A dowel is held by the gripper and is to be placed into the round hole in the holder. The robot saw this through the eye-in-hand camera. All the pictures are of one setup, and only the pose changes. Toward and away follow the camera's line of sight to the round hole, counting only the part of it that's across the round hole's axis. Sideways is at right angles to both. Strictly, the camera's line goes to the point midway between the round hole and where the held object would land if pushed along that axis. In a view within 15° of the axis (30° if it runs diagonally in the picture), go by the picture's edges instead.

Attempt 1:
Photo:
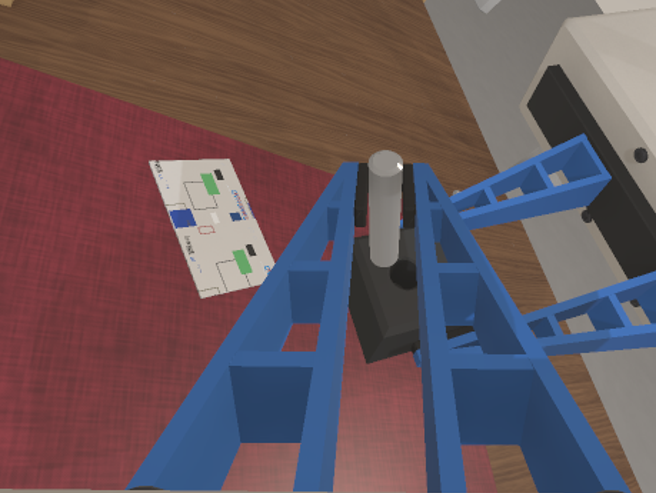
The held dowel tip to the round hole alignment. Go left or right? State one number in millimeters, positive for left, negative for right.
-7
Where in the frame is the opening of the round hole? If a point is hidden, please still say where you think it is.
(405, 273)
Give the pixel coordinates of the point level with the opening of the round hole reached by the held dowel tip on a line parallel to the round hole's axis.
(378, 268)
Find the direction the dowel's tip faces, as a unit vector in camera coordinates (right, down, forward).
[-0.02, 0.64, 0.77]

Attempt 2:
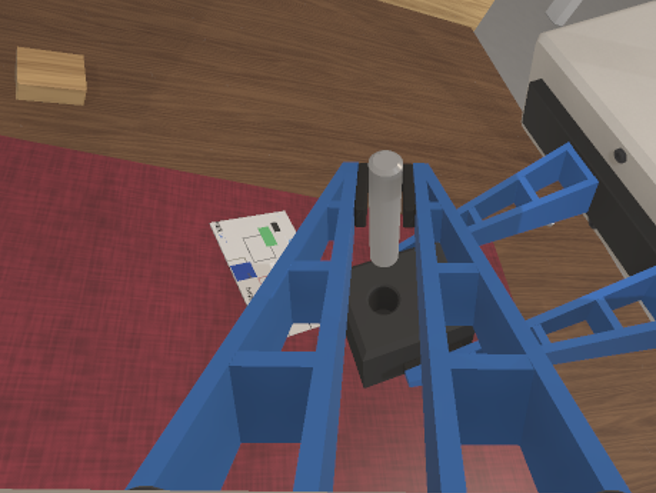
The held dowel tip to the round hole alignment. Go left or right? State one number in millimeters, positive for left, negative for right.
0
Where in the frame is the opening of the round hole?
(383, 299)
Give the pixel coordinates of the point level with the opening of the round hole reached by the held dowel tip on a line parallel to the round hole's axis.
(383, 299)
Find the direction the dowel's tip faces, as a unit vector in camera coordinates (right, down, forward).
[-0.02, 0.64, 0.77]

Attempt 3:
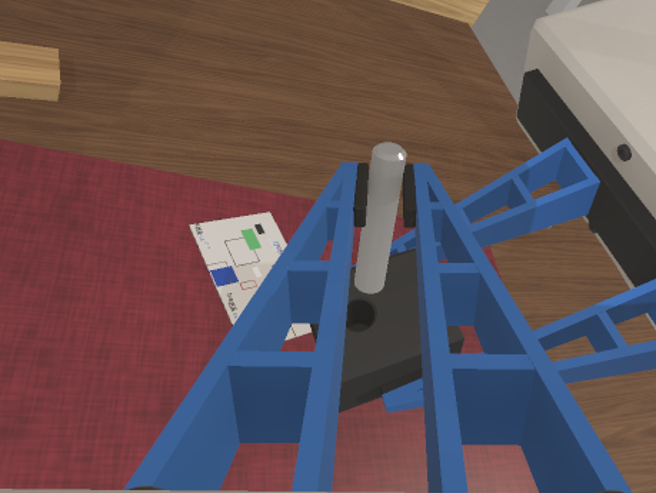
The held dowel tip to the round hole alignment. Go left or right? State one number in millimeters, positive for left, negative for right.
3
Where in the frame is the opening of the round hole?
(357, 313)
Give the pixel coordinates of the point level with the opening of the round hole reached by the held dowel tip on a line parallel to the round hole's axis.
(369, 306)
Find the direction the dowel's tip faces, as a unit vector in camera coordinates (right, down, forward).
[-0.14, 0.85, 0.51]

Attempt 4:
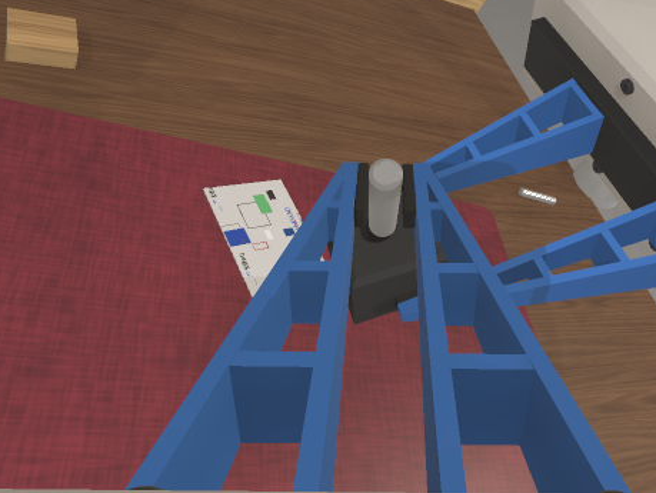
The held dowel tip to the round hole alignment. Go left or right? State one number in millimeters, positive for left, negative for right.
2
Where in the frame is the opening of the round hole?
(375, 227)
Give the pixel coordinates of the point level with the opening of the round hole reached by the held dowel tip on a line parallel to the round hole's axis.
(382, 229)
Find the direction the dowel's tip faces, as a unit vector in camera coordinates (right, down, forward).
[-0.04, 0.37, 0.93]

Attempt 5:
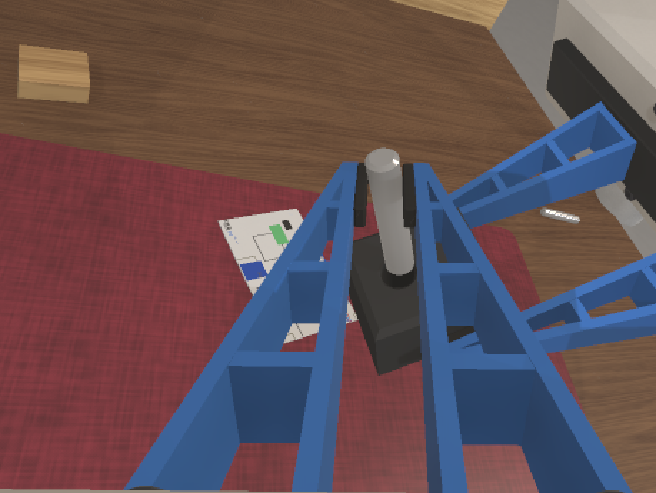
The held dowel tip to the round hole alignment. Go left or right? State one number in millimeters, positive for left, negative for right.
1
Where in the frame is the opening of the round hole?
(397, 271)
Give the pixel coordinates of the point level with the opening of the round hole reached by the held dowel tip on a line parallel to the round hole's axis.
(400, 266)
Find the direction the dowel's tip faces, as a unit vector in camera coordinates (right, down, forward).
[0.11, 0.70, 0.70]
